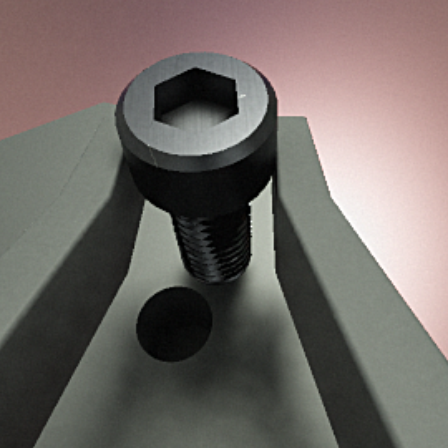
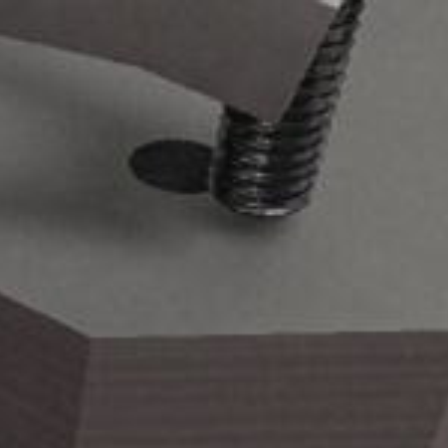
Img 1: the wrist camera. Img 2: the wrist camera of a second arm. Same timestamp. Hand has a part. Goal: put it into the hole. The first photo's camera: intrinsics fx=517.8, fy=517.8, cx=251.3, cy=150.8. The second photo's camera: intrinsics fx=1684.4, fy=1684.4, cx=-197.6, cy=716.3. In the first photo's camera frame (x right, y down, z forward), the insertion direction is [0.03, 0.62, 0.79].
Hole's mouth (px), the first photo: [174, 322]
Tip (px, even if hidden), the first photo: [217, 253]
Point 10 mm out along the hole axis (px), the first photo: [167, 304]
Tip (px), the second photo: [259, 190]
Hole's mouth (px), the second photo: [181, 166]
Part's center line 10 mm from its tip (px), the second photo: [273, 129]
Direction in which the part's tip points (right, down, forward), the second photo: [-0.01, 0.65, 0.76]
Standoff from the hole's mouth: 4 mm
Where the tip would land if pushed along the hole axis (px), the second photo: [253, 214]
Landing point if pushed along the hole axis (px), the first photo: [218, 262]
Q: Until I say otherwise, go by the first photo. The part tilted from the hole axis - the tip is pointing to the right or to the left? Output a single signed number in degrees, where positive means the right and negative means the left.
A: -1
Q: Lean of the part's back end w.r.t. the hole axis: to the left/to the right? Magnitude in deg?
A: Right, 1 degree
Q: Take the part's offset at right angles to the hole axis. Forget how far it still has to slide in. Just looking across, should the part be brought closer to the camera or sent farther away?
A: closer
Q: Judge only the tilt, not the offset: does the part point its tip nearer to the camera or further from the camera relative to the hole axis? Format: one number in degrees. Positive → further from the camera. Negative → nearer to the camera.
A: 0
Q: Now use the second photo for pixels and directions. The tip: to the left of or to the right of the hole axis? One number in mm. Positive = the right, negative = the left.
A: +12
